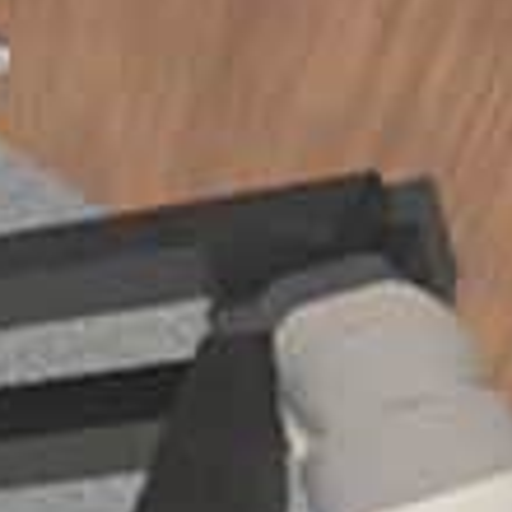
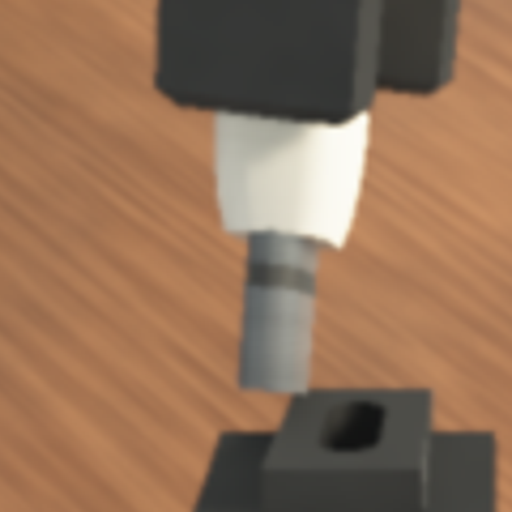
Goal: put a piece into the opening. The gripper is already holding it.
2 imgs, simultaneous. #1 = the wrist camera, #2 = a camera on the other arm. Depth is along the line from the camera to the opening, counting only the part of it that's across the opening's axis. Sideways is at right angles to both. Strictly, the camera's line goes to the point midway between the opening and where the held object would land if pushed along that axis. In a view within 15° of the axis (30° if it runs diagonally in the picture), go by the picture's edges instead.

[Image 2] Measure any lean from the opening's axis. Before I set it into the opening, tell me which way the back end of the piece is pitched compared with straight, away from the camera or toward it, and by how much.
Away from the camera by 17°

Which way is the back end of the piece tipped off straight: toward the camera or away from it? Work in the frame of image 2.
The back end is tipped away from the camera.

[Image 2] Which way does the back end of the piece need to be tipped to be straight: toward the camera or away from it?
The back end needs to be tipped toward the camera.

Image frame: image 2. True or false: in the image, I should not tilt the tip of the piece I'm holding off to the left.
True

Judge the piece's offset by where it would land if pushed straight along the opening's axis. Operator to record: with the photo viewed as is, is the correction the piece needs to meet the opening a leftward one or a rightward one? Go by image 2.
Rightward

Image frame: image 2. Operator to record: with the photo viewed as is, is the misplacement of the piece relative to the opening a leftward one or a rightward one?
Leftward

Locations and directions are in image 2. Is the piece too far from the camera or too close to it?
Too far from the camera, by 4.0 mm.

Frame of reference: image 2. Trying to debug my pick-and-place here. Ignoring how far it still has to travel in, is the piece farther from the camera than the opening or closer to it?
Farther

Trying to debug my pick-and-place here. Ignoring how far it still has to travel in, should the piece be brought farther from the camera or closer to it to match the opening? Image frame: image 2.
Closer
